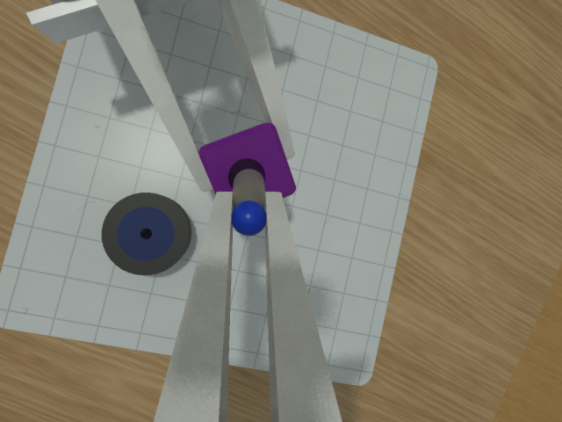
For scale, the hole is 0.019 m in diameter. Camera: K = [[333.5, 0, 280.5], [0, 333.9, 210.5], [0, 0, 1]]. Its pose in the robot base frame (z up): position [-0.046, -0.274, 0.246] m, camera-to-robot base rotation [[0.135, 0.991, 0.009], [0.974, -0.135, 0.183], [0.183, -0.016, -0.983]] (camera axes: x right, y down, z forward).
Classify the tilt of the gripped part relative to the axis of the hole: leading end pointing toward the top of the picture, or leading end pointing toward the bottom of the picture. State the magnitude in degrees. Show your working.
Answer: Leading end at (249, 183)
30 mm back along its center line: (249, 207)
If it were straight, that would be at (259, 195)
The difference has a component of 12.4 px toward the bottom of the picture
At about 2.42 px/mm, that's 12.4 / 2.42 = 5.1 mm
Its back end leans asin(5.1 / 30) = 10° that way, so its leading end points toward the top of the picture
So: 10° up
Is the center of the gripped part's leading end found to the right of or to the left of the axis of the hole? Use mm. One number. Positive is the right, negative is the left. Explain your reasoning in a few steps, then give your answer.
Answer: Leading end at (249, 183), hole at (247, 177)
Gap along the axis ≈ 5.4 mm
Pushed straight in, it lands at (247, 181)
Its miss has a component of 0.4 px to the right
Scale that way ≈ 1.98 px/mm
Offset = 0.4 / 1.98 = 0.2 mm
So: 0.2
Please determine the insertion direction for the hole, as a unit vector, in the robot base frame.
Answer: [-0.25, -0.02, -0.97]
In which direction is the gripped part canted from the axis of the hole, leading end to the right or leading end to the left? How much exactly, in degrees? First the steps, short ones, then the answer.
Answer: Leading end at (249, 183)
30 mm back along its center line: (249, 207)
If it were straight, that would be at (259, 195)
The difference has a component of 10.3 px to the left
At about 2.45 px/mm, that's 10.3 / 2.45 = 4.2 mm
Its back end leans asin(4.2 / 30) = 8° that way, so its leading end points to the right
So: 8° right
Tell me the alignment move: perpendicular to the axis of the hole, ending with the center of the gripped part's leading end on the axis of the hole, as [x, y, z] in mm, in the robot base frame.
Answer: [-2.2, 0.0, 0.6]
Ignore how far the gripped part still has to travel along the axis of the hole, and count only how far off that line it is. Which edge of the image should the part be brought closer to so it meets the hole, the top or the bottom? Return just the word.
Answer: top
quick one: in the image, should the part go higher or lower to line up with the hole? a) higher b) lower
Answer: a
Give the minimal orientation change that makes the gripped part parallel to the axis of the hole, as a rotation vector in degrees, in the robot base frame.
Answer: [-9, -9, 2]
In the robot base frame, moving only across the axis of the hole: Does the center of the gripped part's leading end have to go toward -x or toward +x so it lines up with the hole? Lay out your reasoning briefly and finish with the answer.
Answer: Move to the right ≈ -0.2 mm, along [0.08, 1.00, -0.04]
Move toward the bottom of the picture ≈ -2.3 mm, along [0.96, -0.09, -0.25]
x: -0.2 × 0.08 + -2.3 × 0.96 = -2.2 mm
So: -x
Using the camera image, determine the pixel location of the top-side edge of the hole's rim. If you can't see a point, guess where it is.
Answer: (246, 158)
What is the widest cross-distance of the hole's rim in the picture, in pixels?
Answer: 38
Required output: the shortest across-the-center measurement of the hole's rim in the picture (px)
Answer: 37
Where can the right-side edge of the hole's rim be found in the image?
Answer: (265, 176)
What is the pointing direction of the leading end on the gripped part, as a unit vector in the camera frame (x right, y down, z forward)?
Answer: [-0.09, -0.40, 0.91]
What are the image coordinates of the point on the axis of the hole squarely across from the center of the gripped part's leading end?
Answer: (248, 178)
